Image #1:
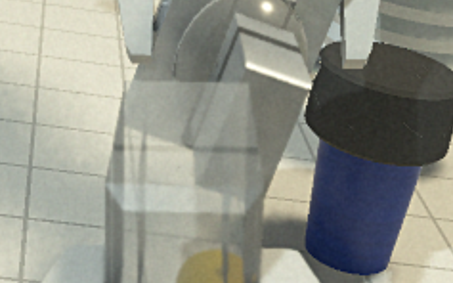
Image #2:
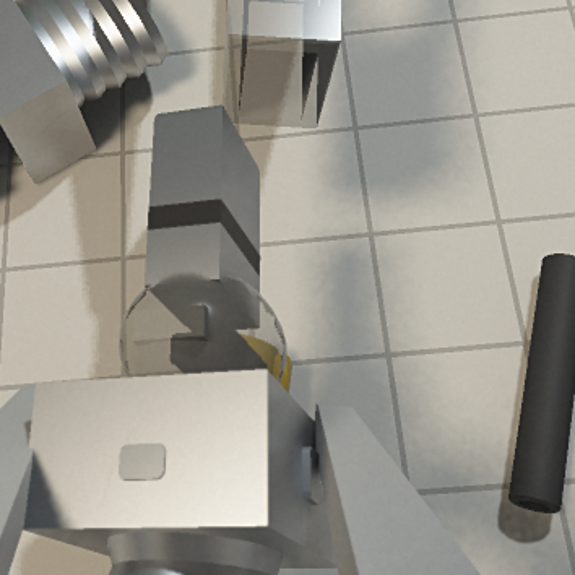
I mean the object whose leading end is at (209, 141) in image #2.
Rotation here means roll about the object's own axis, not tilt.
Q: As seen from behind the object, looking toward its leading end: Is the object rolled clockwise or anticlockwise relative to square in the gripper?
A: anticlockwise

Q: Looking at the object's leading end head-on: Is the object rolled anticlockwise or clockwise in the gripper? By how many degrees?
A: 19° clockwise

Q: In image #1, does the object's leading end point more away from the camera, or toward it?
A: toward
